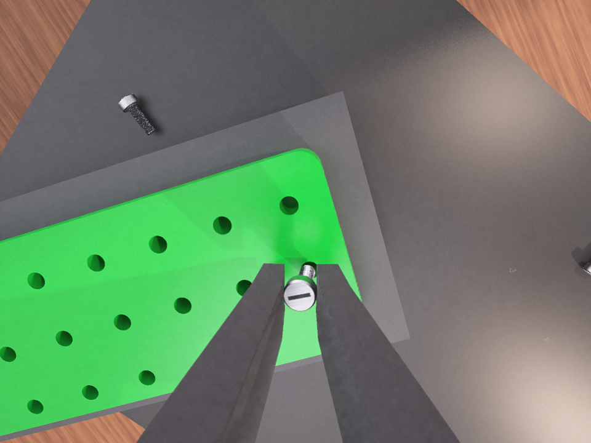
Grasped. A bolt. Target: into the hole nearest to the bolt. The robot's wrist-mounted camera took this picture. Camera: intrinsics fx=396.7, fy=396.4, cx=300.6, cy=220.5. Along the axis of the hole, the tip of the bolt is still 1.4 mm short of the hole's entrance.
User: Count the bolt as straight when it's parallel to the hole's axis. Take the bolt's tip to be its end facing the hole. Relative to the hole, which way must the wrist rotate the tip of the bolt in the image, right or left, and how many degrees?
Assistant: Left, 6 degrees
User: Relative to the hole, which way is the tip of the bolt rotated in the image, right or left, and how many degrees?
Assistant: Right, 6 degrees
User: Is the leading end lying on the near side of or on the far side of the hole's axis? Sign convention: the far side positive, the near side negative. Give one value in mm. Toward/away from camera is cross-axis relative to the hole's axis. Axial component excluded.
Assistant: +0.1
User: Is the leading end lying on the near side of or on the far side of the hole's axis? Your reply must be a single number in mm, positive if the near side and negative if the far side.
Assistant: -0.1
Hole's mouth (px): (309, 270)
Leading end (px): (307, 271)
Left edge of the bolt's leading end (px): (300, 271)
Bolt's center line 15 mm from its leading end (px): (302, 286)
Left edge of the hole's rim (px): (300, 269)
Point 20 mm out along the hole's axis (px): (308, 290)
